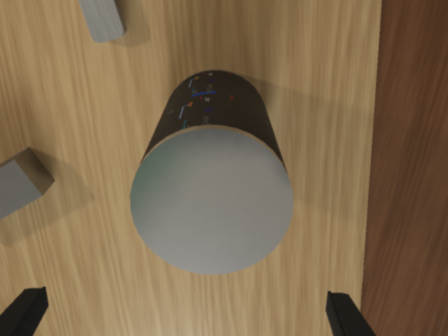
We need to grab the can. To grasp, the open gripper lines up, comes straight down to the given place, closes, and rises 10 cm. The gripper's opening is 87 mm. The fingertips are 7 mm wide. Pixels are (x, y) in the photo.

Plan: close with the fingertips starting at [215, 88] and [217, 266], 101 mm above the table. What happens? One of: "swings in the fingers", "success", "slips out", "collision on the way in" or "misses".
success
